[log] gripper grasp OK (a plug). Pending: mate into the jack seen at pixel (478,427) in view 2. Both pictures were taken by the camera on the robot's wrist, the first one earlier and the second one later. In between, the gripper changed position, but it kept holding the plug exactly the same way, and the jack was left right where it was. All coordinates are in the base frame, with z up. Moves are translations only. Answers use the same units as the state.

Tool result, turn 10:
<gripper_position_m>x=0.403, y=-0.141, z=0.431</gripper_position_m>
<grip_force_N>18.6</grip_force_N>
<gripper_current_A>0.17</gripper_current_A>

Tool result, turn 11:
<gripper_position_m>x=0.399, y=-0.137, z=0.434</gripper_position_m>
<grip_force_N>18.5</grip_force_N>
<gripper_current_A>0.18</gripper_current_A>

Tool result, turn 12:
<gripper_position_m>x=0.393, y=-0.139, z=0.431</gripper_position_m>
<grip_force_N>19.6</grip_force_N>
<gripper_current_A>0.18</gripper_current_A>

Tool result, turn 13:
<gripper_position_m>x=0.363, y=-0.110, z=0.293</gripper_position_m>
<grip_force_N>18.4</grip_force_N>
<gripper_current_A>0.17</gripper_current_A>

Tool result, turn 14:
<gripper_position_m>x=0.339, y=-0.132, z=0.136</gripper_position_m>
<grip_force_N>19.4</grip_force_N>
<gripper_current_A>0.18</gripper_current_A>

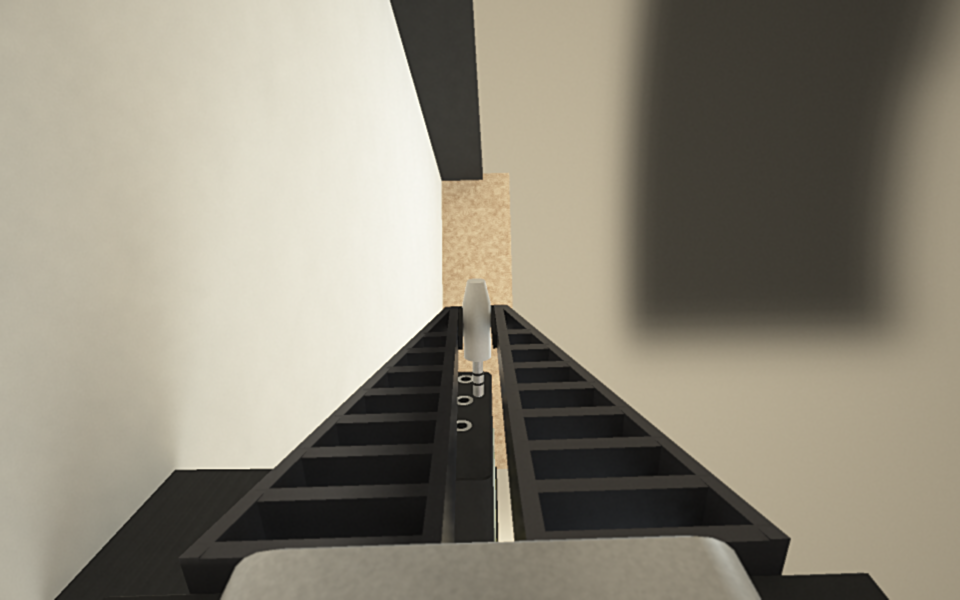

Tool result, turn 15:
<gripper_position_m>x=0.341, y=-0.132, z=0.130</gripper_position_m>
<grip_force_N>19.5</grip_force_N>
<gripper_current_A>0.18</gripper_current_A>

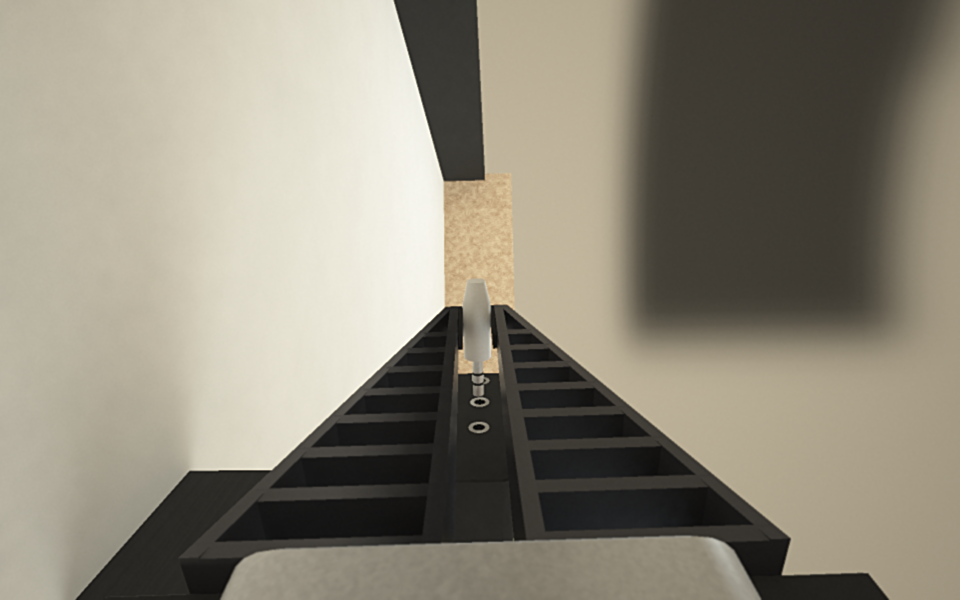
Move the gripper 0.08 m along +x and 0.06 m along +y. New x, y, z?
x=0.421, y=-0.072, z=0.130
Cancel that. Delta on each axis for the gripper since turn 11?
x=-0.058, y=0.005, z=-0.304
